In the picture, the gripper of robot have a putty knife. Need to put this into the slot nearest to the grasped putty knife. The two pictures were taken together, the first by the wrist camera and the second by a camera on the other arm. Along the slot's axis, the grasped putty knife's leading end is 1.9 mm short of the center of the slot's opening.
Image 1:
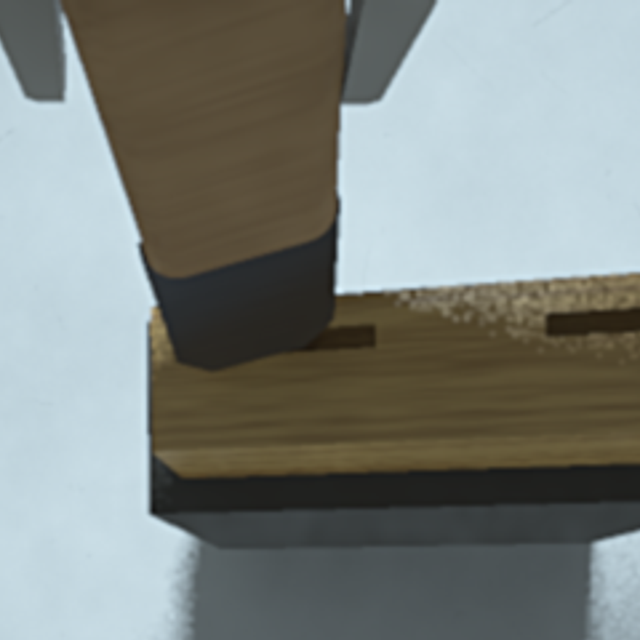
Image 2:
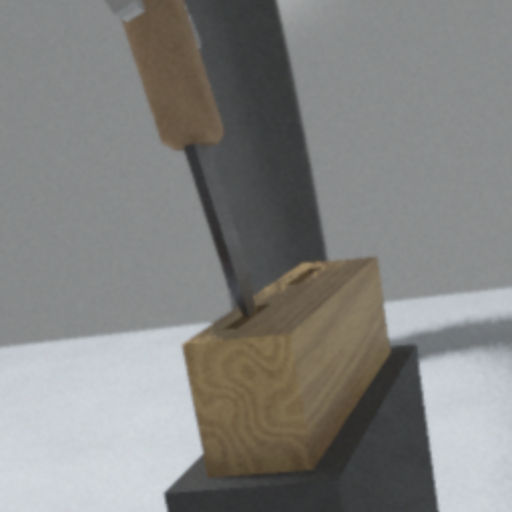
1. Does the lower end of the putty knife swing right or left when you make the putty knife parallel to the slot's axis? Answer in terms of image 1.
right
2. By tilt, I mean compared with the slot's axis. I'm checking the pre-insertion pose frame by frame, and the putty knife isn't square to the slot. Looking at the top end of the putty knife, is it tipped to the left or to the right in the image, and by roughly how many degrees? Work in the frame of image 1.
To the right, about 4°
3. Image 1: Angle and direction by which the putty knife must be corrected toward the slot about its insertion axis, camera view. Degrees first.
13° clockwise
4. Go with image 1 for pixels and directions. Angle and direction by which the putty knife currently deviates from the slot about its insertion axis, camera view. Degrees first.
13° counterclockwise
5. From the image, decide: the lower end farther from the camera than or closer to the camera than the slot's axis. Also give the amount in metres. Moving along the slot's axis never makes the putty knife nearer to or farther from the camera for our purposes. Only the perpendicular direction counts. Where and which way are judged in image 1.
0.0013 m closer
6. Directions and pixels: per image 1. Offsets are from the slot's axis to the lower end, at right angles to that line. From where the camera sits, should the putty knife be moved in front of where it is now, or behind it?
behind
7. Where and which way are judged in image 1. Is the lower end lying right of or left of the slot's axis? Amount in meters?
0.0062 m left
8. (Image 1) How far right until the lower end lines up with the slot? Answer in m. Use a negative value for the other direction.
0.0062
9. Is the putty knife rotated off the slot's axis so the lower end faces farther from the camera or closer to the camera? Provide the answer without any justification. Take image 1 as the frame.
closer
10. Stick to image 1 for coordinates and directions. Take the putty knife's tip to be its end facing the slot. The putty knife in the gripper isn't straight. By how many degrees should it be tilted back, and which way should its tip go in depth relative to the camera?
8°, tip away from the camera
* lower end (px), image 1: [256, 356]
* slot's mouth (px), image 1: [293, 340]
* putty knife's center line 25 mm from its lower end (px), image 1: [245, 277]
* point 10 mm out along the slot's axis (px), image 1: [290, 321]
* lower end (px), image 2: [250, 312]
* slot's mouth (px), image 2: [247, 316]
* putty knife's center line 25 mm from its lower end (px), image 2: [215, 204]
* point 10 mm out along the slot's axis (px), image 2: [240, 273]
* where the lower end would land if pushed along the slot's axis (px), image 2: [251, 320]
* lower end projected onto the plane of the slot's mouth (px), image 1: [257, 360]
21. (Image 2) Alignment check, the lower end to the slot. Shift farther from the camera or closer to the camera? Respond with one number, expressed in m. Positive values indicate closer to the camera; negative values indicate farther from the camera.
-0.0063
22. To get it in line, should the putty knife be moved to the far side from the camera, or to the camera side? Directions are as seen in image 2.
To the far side from the camera, 6.3 mm.
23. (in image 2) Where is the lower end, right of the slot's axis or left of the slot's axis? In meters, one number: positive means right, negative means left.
0.0006
